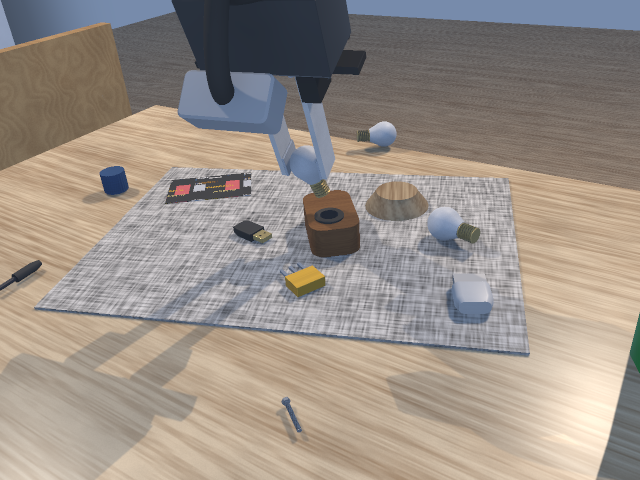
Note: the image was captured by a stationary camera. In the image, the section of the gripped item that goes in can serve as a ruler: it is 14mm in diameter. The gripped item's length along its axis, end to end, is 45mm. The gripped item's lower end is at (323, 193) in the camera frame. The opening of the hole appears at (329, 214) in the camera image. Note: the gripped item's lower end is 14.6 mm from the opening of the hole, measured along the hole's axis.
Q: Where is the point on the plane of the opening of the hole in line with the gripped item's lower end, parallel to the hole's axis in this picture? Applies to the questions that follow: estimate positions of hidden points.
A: (324, 208)
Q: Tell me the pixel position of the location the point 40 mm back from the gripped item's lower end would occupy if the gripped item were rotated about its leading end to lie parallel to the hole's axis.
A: (320, 148)
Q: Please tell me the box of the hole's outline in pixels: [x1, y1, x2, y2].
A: [319, 210, 338, 219]
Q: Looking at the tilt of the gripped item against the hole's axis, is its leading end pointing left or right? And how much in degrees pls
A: Right, 22°
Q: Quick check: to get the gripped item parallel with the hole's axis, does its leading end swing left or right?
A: Left
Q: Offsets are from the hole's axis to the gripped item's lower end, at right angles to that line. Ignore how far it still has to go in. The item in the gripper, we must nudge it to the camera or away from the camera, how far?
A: To the camera, 11.2 mm.
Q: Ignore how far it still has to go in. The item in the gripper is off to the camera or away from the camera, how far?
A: Away from the camera, 11.2 mm.
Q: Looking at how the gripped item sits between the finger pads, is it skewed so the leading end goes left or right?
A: Right
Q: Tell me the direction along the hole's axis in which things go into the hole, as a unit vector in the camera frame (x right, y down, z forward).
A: [0.06, 0.85, 0.52]
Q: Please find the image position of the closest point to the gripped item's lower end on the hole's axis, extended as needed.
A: (328, 199)
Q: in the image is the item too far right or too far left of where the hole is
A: too far left
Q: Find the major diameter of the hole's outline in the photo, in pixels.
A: 18 px
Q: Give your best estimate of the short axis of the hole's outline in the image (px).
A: 9 px
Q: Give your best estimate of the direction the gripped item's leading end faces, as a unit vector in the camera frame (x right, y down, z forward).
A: [0.43, 0.76, 0.49]
